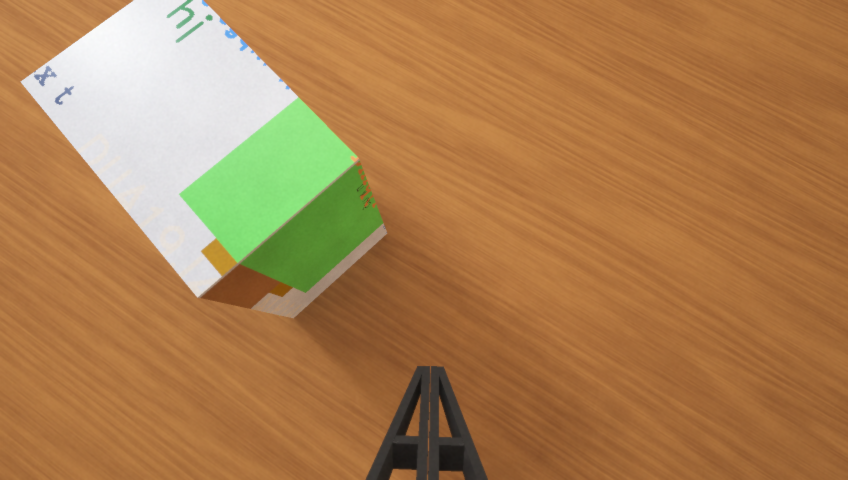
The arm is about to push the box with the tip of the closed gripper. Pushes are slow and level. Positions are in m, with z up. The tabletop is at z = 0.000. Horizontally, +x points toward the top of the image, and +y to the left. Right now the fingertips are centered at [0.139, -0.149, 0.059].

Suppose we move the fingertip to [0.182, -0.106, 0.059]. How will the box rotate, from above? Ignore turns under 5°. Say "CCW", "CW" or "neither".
neither

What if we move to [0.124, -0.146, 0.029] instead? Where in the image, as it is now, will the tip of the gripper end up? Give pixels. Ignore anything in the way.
[419, 415]
